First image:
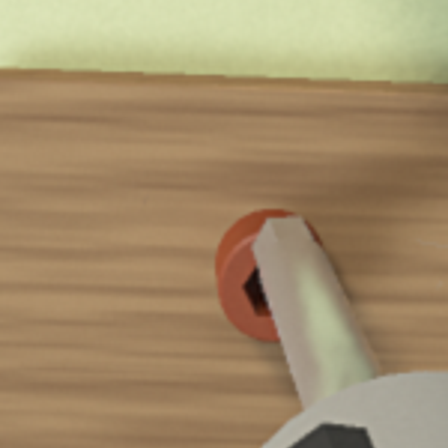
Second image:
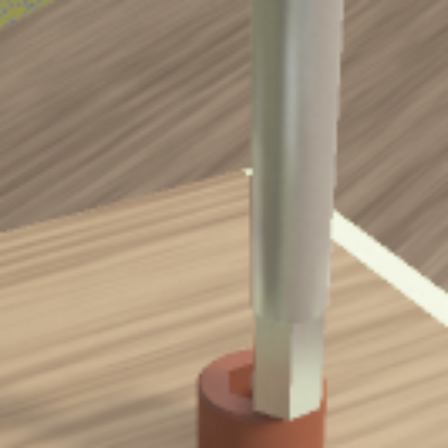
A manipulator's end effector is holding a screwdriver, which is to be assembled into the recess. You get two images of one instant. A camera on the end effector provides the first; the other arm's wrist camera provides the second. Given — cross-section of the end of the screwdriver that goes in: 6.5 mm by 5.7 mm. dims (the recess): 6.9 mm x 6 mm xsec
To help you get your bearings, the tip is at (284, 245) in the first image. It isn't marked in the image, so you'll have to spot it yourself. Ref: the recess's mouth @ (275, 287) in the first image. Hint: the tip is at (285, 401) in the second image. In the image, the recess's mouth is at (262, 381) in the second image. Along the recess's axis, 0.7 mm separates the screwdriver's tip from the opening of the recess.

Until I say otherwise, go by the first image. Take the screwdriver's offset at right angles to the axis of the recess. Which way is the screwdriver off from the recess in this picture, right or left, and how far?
Right, 1.9 mm

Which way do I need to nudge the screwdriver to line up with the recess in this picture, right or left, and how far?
Left, 1.9 mm

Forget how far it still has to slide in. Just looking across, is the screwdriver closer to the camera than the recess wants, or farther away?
closer

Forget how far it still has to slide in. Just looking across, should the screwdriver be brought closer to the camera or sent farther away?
farther away

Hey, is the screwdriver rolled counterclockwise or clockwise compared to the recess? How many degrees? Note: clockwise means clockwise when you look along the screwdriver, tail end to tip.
Counterclockwise, 3 degrees

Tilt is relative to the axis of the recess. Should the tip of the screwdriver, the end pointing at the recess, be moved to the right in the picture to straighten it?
Yes
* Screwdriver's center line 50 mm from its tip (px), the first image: (349, 405)
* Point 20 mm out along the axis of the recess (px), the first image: (290, 350)
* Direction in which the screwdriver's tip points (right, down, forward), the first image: [-0.03, -0.45, 0.89]
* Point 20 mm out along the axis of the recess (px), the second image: (267, 170)
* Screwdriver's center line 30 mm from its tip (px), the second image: (295, 65)
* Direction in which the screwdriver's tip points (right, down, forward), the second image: [-0.02, 0.72, 0.70]
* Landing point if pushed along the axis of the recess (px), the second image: (285, 408)
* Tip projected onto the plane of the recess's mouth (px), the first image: (283, 243)

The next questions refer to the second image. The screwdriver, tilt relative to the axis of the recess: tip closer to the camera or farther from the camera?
Farther
